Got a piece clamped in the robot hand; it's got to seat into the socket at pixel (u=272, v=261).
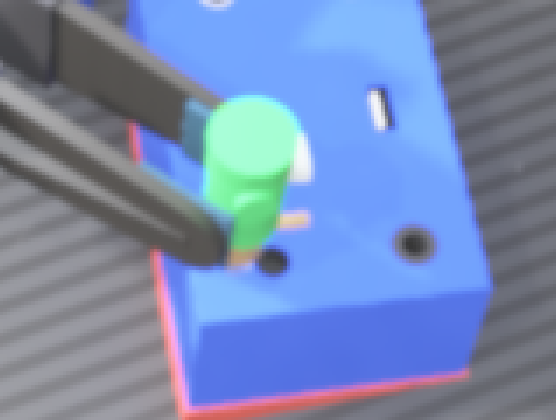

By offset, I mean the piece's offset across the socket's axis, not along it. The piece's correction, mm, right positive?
8.3 mm
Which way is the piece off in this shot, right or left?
It's off to the left.
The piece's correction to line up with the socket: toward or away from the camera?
Away
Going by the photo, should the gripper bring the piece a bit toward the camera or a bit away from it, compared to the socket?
A bit away from the camera, 10.4 mm.
